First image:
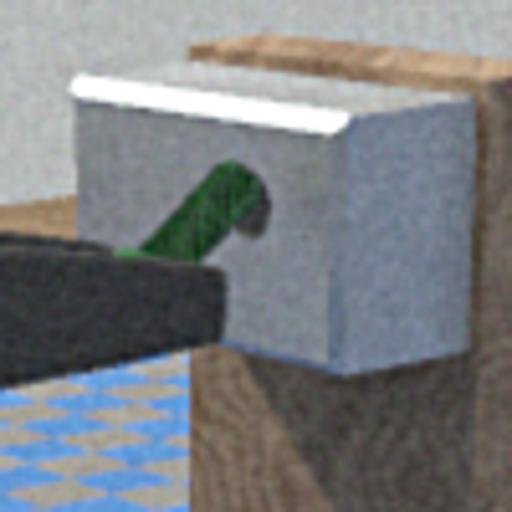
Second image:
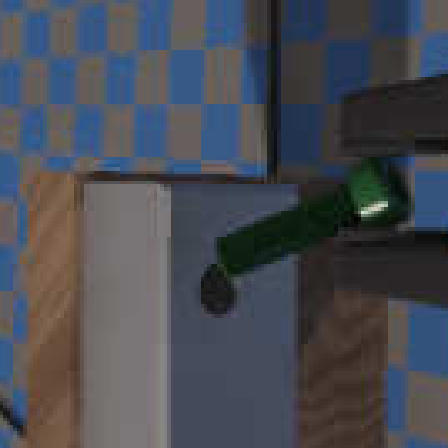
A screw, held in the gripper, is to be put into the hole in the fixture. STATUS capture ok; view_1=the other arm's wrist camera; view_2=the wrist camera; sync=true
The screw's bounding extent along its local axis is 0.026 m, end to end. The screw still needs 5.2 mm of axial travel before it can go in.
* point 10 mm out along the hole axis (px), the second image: (268, 293)
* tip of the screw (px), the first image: (236, 184)
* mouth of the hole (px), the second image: (219, 289)
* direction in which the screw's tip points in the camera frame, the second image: [-0.78, 0.37, 0.50]
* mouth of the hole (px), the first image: (249, 205)
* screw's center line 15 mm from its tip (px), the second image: (321, 217)
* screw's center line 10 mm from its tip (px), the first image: (192, 232)

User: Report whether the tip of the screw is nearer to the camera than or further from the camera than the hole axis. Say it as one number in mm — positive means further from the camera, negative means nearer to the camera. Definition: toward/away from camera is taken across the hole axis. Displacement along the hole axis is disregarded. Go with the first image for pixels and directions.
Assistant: -5

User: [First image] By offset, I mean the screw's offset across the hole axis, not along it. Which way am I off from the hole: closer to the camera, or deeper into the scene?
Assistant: Closer to the camera.

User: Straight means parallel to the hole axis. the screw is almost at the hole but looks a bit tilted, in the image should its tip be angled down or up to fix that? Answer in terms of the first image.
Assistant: its tip should be angled down.

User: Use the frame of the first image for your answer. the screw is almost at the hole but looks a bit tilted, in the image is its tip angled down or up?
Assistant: its tip is angled up.
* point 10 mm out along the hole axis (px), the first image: (174, 217)
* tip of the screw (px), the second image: (226, 258)
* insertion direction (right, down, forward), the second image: [-0.60, 0.00, 0.80]

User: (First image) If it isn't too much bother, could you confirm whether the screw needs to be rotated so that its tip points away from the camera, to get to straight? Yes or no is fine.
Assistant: No

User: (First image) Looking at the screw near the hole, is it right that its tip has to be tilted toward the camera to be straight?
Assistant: Yes
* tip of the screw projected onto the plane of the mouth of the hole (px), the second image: (201, 257)
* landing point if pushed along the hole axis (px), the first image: (275, 178)

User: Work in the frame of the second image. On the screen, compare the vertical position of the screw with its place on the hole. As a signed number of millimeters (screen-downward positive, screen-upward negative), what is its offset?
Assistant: -4 mm

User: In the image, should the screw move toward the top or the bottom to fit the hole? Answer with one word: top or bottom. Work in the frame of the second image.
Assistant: bottom
